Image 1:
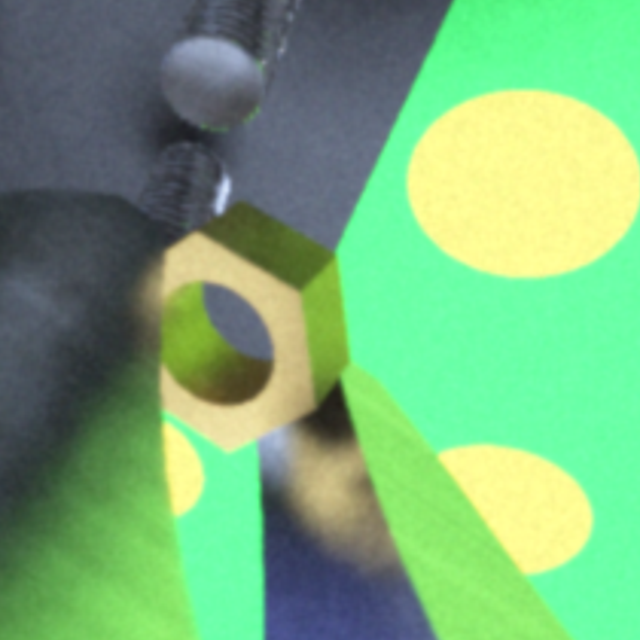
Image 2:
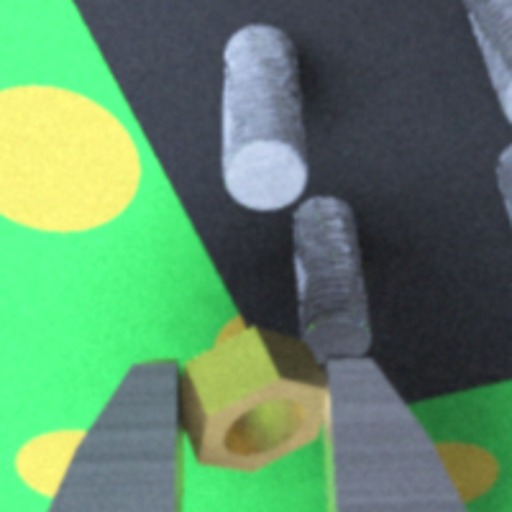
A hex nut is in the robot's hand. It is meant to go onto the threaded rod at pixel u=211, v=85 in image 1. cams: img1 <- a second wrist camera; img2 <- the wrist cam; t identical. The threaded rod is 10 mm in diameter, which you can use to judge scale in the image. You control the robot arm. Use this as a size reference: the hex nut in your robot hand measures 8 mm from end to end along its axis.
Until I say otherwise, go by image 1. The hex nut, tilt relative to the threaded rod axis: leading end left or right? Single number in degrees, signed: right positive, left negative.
17
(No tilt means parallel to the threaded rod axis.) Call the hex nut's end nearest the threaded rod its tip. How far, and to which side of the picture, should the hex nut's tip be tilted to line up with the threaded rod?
17° to the left
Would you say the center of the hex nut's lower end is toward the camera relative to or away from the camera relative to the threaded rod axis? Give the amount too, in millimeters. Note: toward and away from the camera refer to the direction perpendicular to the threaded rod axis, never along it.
away, 11.5 mm
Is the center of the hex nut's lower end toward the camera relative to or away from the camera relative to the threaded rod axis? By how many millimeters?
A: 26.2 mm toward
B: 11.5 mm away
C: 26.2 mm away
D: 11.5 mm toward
B
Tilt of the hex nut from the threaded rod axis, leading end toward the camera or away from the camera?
away
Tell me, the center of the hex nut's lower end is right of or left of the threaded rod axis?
right
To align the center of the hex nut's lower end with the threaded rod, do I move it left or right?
left
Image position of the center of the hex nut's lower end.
(257, 301)
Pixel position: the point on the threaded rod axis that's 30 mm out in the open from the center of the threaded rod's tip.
(110, 306)
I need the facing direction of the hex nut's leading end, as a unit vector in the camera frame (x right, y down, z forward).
[0.44, -0.22, 0.87]
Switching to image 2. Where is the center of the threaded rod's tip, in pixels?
(336, 343)
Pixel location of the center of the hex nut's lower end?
(240, 375)
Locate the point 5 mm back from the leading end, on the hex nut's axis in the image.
(255, 405)
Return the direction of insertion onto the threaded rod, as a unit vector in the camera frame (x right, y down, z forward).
[-0.06, -0.75, 0.66]
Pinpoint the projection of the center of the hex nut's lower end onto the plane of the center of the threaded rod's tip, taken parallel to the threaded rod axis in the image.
(240, 308)
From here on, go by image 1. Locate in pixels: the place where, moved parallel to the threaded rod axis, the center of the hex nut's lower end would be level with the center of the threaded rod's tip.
(280, 219)
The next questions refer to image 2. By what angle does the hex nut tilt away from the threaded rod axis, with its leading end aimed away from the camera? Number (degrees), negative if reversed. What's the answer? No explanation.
-5
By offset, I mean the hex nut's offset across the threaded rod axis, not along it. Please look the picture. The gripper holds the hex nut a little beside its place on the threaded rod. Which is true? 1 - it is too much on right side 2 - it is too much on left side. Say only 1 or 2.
2
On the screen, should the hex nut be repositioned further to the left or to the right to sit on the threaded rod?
It should be repositioned further to the right.
